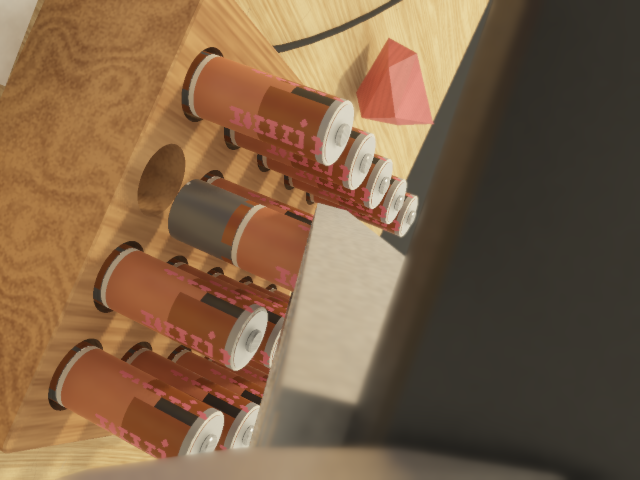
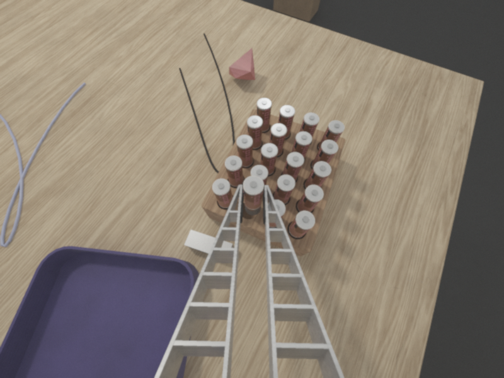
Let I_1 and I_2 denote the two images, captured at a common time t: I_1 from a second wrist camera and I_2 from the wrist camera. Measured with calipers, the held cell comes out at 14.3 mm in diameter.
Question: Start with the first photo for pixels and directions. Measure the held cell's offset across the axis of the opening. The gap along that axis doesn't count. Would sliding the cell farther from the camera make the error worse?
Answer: Yes

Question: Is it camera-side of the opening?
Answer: No.

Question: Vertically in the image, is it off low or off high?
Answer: Low

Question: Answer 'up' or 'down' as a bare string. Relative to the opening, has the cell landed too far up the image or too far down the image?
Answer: down

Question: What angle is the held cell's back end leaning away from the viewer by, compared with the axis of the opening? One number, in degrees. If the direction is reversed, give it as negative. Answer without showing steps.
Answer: 0

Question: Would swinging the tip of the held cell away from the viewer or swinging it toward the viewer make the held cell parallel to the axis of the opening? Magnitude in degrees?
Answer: 0°

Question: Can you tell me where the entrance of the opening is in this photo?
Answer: (162, 180)

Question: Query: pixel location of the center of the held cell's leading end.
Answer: (186, 208)

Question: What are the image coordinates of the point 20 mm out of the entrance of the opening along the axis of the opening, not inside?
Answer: (238, 212)

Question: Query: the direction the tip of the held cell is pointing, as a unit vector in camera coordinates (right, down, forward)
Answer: [-0.88, -0.37, 0.31]

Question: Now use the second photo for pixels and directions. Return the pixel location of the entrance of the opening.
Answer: (248, 210)

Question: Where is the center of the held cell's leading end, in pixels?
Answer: (253, 207)

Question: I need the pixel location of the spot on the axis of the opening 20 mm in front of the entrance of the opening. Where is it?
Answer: (248, 203)

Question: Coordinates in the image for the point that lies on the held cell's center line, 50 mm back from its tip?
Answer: (253, 184)

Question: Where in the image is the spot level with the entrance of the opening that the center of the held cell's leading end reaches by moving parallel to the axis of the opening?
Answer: (253, 210)

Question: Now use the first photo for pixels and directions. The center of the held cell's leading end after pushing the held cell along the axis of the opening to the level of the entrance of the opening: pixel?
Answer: (159, 197)

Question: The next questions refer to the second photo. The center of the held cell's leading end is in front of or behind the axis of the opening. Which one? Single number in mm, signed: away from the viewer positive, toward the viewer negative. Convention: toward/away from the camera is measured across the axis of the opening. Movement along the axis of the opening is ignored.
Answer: -0.1

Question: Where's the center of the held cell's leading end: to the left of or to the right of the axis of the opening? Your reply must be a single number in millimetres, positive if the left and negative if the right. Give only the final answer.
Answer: -4.0

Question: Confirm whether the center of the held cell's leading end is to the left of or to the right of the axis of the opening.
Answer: right
